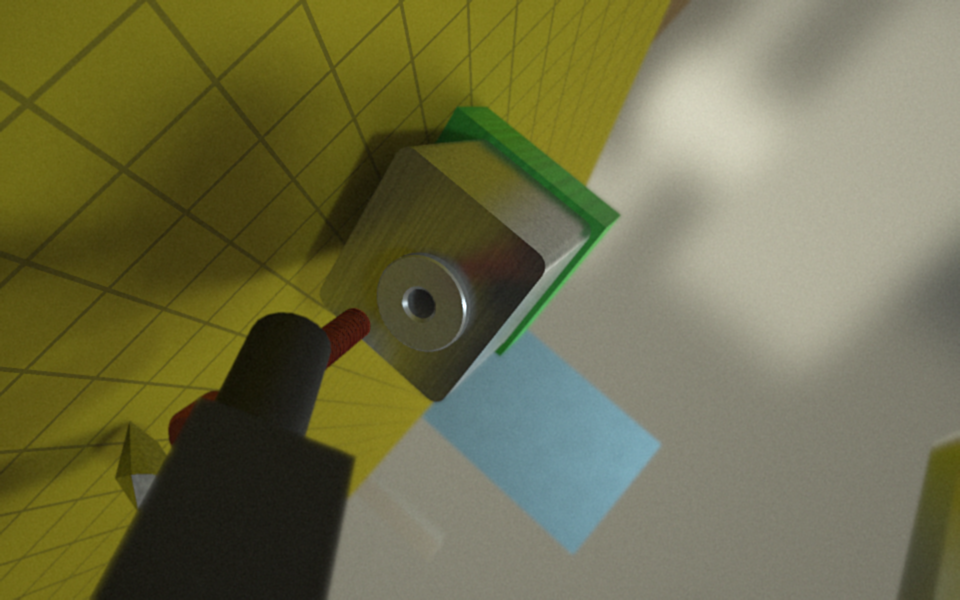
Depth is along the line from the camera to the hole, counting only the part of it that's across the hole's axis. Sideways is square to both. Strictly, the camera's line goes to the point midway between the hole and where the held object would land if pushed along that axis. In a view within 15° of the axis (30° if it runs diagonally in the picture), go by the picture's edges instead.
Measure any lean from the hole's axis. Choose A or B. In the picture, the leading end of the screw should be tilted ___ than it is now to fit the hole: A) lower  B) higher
A
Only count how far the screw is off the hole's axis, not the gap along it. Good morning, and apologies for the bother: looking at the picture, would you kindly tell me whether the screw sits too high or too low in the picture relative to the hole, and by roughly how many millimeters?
Too high, by 2.9 mm
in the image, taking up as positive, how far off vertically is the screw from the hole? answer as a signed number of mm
+2.9 mm
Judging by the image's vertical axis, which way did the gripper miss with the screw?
Up
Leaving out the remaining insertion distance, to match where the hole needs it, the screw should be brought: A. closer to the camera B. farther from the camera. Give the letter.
A
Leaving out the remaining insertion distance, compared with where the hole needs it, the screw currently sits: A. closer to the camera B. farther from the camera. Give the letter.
B
